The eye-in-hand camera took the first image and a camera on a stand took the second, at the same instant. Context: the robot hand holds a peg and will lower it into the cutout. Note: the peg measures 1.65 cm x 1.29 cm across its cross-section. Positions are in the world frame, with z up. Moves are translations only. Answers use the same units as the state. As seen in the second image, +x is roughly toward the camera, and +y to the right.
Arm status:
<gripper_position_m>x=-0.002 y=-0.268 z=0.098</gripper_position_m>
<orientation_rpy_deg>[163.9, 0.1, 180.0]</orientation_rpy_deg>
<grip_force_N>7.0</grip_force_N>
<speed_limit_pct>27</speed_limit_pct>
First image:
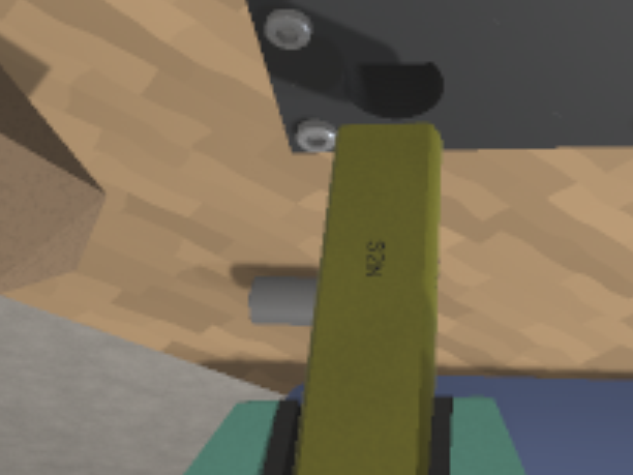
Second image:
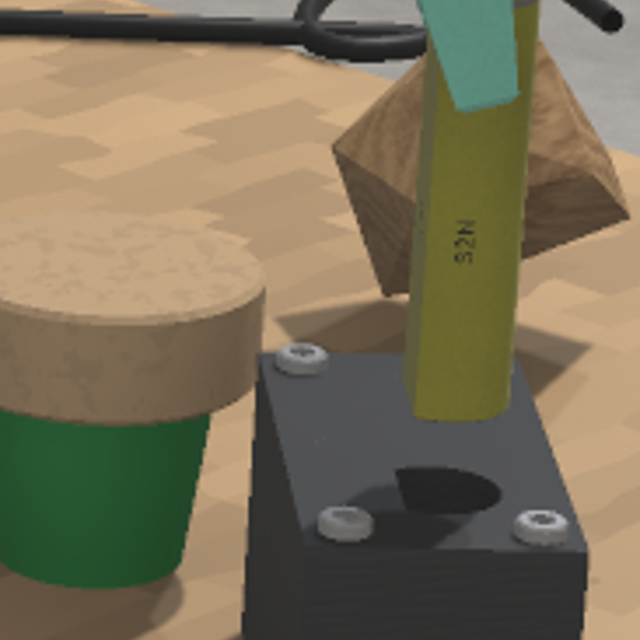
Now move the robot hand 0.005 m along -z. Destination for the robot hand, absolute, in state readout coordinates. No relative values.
x=-0.002 y=-0.268 z=0.093

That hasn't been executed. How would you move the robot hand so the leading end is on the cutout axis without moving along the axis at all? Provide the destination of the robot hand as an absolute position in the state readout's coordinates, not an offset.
x=-0.002 y=-0.268 z=0.098
